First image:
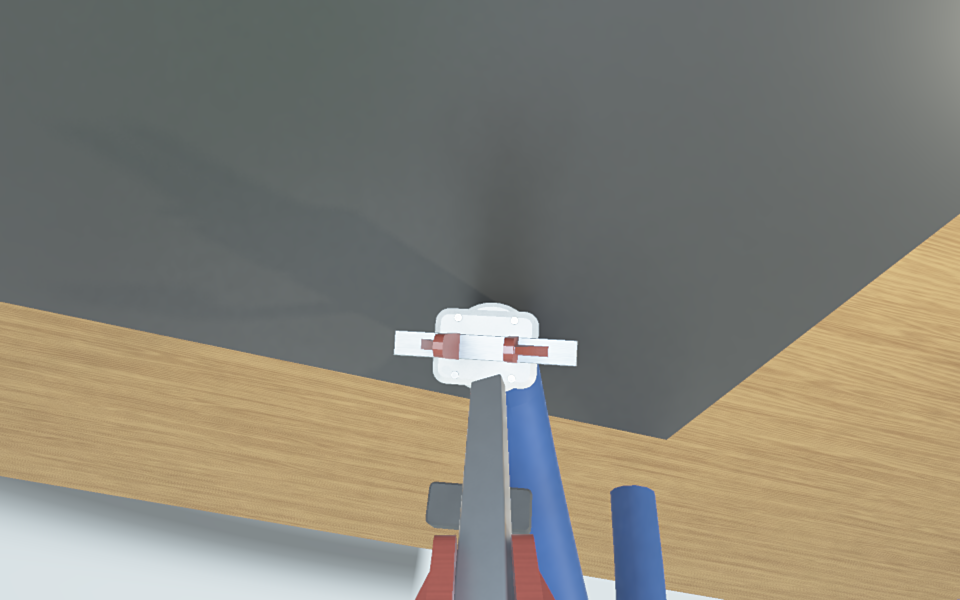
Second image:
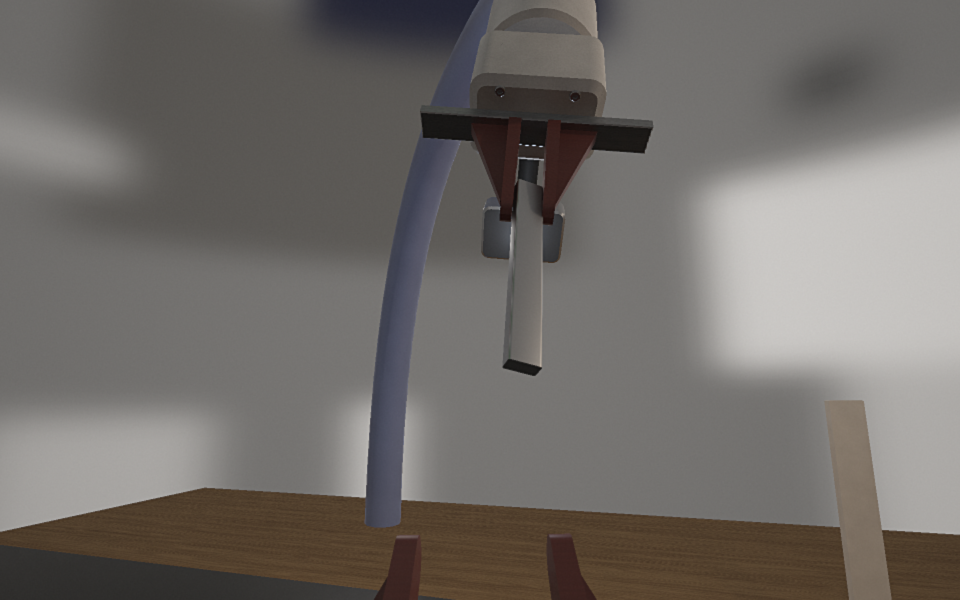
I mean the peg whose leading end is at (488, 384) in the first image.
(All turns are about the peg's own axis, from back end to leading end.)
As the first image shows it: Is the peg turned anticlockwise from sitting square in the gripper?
Yes

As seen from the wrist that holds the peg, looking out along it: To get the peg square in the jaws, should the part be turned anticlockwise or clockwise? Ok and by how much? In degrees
18° clockwise

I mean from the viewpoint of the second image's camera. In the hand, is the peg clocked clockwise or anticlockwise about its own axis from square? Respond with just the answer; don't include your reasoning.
Clockwise

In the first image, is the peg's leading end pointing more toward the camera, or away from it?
Away

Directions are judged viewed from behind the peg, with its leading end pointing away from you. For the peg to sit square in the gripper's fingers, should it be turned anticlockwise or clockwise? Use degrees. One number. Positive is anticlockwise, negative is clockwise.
-18
